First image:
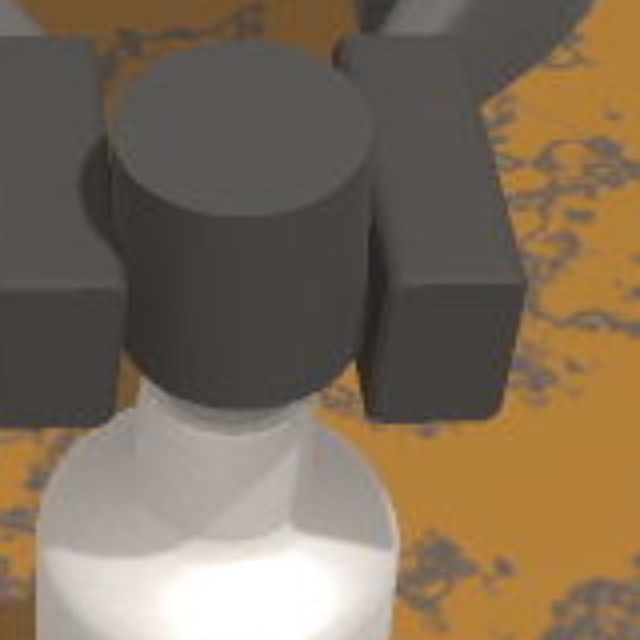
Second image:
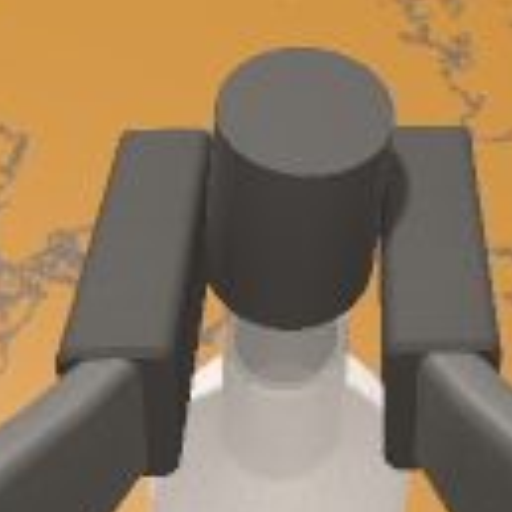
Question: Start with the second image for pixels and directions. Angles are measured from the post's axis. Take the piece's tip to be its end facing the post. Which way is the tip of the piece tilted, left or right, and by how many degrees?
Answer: Left, 3 degrees

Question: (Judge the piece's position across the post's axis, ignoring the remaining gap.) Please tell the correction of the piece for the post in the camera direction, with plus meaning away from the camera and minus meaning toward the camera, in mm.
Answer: -2.3 mm

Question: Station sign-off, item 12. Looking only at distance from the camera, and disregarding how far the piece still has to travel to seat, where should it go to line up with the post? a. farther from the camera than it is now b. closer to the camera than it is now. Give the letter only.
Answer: b
